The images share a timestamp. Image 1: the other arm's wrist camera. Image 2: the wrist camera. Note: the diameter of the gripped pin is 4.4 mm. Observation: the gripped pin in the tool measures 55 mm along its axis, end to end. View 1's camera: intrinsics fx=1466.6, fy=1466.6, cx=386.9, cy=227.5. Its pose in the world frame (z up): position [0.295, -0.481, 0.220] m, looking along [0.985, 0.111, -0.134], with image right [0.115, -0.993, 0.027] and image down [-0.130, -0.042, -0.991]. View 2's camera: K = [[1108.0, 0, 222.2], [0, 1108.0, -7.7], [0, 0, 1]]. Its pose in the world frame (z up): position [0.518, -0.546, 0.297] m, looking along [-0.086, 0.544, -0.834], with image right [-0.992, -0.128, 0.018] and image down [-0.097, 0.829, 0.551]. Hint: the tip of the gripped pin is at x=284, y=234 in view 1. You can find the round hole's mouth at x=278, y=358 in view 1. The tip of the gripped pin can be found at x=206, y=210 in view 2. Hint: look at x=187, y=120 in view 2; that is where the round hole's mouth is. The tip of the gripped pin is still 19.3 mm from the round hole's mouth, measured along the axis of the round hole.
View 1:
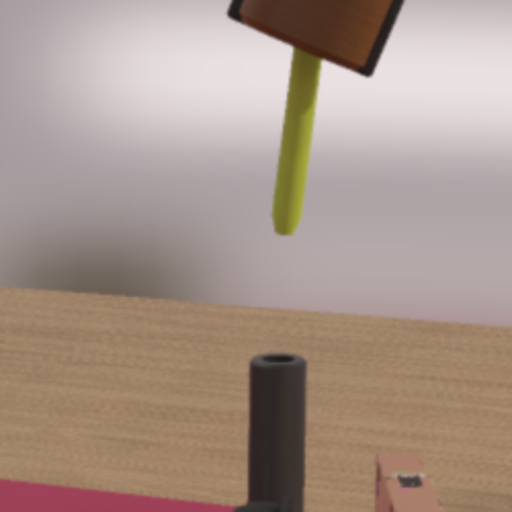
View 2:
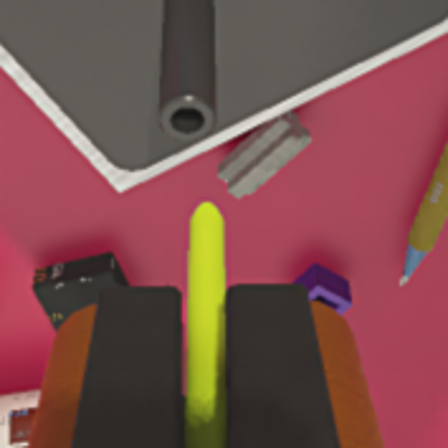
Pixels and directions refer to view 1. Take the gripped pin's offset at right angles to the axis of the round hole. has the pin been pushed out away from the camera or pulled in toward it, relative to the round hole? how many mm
pulled in toward the camera, 2.8 mm

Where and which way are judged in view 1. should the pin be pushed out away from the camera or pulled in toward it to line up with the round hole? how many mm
pushed out away from the camera, 2.8 mm

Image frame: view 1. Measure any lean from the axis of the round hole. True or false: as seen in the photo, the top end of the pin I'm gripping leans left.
False
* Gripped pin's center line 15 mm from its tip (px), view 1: x=297, y=132
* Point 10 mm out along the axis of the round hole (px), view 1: x=279, y=293
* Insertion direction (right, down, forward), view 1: [-0.03, 0.99, 0.13]
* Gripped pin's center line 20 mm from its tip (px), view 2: x=206, y=319
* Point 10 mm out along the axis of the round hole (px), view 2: x=186, y=166
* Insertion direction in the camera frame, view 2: [-0.02, -0.55, 0.83]
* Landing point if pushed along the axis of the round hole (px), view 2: x=206, y=116
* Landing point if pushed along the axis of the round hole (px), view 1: x=281, y=363

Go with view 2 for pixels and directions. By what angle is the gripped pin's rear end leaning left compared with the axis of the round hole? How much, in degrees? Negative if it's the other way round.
1
